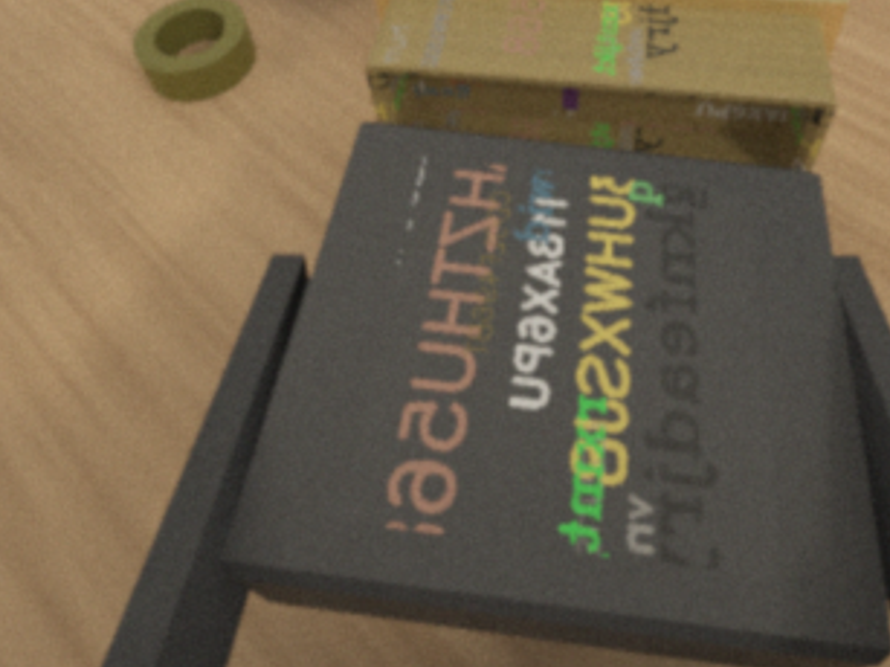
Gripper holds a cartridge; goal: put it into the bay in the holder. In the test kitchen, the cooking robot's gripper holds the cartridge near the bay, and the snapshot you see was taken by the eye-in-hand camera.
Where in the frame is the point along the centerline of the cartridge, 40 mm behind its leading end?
x=554, y=530
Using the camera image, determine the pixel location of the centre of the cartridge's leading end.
x=582, y=179
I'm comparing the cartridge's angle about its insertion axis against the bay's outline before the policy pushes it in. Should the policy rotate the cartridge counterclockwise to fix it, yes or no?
Yes.
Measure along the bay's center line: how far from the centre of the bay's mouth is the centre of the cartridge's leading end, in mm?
9 mm
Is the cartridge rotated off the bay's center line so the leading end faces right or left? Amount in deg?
0°
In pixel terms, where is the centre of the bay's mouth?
x=592, y=137
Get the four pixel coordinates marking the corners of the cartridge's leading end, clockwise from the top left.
x=371, y=121, x=808, y=170, x=775, y=231, x=384, y=186
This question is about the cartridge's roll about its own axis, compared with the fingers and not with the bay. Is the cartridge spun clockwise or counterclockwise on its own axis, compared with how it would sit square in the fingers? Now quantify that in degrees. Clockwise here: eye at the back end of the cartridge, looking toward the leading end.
clockwise, 3°
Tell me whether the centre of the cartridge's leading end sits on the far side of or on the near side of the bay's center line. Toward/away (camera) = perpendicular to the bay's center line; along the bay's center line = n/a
near side
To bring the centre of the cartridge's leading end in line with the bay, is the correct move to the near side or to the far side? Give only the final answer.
far side
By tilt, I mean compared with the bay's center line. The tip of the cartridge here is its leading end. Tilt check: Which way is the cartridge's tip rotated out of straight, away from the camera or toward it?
The tip is rotated 3° toward the camera.
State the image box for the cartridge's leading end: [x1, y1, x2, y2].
[371, 121, 808, 231]
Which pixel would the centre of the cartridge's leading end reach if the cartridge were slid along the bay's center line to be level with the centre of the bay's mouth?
x=587, y=125
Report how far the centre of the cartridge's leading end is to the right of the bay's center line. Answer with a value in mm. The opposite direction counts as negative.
-1
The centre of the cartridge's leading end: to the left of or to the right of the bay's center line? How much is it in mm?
left, 1 mm
